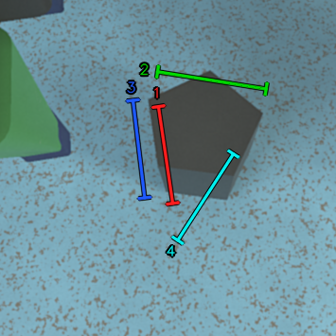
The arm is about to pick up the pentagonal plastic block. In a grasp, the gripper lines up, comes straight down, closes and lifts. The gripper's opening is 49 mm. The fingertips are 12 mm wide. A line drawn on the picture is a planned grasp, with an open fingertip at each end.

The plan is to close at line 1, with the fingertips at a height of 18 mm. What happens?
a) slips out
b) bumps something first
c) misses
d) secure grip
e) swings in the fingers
d
